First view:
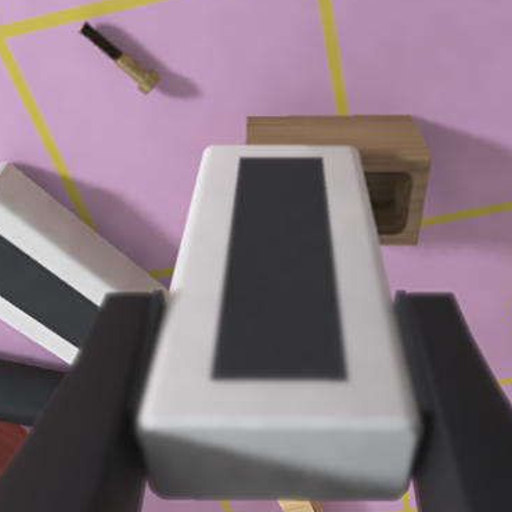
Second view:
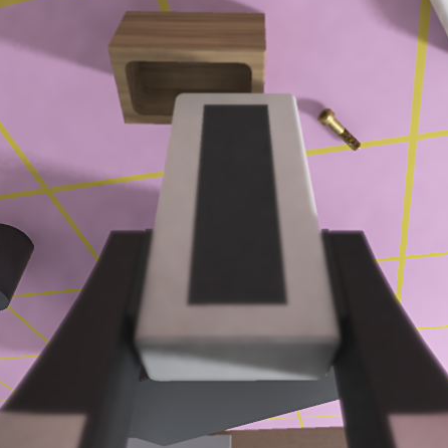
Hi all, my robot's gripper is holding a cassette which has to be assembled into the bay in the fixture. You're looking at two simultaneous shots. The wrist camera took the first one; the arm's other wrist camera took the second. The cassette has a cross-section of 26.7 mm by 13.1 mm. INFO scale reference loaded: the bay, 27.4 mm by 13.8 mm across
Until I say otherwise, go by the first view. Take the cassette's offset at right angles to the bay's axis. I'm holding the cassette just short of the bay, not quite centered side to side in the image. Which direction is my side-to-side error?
Leftward.
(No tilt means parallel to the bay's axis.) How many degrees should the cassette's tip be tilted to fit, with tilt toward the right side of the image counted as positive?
-2°
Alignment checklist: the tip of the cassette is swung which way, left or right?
right
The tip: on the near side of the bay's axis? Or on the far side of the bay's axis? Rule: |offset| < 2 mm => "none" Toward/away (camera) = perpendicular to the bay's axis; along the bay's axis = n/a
Near side
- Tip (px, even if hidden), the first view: (281, 177)
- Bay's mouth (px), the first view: (336, 205)
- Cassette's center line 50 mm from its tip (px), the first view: (279, 401)
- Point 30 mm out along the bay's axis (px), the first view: (358, 314)
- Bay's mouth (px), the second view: (189, 90)
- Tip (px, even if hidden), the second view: (235, 116)
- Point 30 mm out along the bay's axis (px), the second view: (171, 183)
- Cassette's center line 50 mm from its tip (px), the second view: (237, 310)
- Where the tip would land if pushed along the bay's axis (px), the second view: (235, 114)
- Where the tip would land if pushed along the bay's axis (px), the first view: (281, 175)
